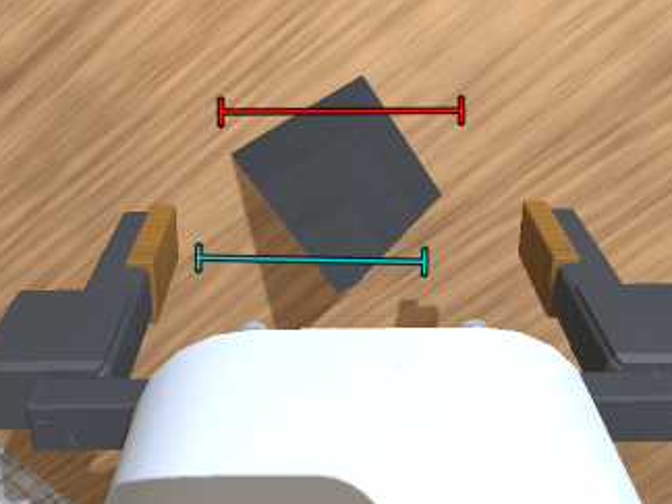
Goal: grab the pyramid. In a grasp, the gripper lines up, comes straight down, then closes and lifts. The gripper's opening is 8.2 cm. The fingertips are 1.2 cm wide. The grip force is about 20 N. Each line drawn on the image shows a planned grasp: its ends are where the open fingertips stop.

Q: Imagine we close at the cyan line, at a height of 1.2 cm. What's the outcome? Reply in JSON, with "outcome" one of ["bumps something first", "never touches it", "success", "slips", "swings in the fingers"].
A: {"outcome": "slips"}
